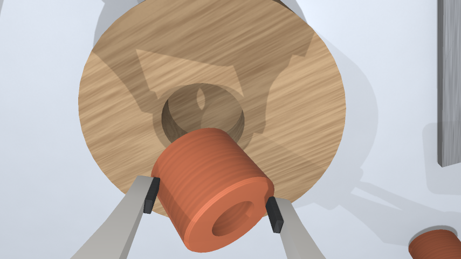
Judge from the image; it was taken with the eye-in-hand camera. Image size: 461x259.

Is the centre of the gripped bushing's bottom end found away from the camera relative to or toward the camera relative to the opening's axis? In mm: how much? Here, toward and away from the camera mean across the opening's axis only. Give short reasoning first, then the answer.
Leading end at (194, 165), opening at (203, 123)
Gap along the axis ≈ 21.7 mm
Pushed straight in, it lands at (198, 135)
Its miss has a component of 13.4 px away from the camera
Scale that way ≈ 2.06 px/mm
Offset = 13.4 / 2.06 = 6.5 mm
Answer: away, 6.5 mm
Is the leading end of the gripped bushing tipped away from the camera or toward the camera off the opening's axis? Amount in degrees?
toward, 7 deg
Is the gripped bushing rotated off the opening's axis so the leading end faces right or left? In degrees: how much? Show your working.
Leading end at (194, 165)
20 mm back along its center line: (223, 204)
If it were straight, that would be at (188, 203)
The difference has a component of 34.6 px right
At about 3.11 px/mm, that's 34.6 / 3.11 = 11.1 mm
Its tail end leans asin(11.1 / 20) = 34° that way, so its leading end points left
Answer: left, 34 deg
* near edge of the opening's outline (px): (208, 83)
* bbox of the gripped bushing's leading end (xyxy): [150, 127, 233, 199]
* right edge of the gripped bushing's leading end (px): (232, 154)
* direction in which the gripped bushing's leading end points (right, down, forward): [-0.52, -0.62, 0.58]
